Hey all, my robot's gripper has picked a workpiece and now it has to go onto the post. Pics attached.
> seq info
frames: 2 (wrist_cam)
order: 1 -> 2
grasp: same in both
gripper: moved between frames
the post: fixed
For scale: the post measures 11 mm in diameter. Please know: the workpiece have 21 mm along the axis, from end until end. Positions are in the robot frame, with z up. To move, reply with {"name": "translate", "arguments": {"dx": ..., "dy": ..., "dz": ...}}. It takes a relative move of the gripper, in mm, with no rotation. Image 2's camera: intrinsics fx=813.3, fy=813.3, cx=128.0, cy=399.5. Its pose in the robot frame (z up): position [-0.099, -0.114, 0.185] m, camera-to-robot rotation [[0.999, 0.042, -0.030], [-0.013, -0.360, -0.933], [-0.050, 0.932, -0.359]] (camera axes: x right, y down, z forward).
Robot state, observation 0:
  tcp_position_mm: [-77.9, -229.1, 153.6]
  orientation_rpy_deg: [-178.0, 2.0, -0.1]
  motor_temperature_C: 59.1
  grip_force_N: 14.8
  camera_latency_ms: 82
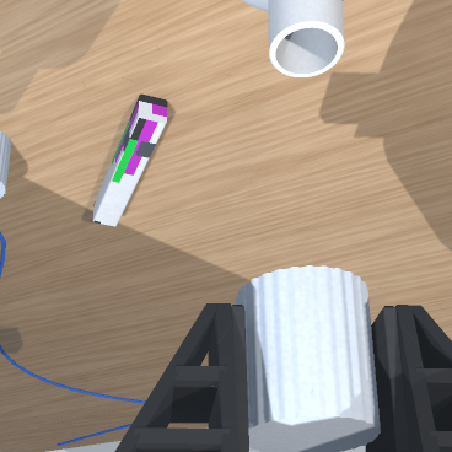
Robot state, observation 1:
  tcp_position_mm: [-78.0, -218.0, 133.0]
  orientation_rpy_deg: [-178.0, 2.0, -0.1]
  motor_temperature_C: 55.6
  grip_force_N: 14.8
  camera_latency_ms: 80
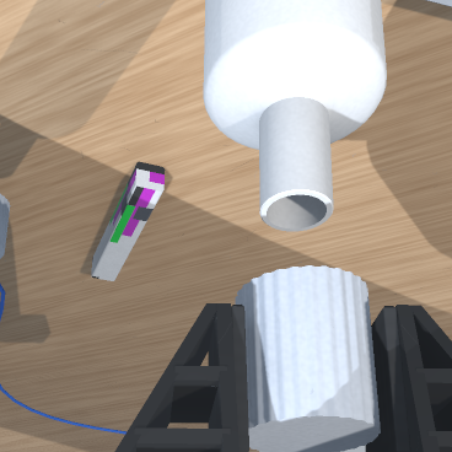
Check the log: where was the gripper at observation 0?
[-77.9, -229.1, 153.6]
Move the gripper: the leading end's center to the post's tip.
{"name": "translate", "arguments": {"dx": -0.1, "dy": -1.0, "dz": -15.1}}
